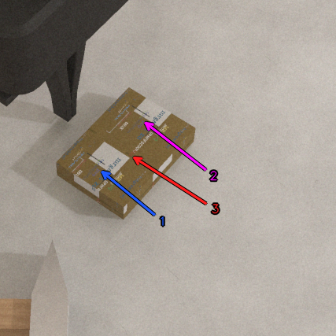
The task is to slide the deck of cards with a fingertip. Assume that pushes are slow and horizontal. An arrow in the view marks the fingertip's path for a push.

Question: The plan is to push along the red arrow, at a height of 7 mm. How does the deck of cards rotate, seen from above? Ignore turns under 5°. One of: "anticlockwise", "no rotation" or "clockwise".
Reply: no rotation

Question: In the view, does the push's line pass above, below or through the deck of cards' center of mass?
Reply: Through it

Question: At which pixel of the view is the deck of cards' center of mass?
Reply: (126, 151)

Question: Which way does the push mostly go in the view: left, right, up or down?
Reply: left

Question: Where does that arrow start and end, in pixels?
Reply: From (205, 203) to (134, 157)
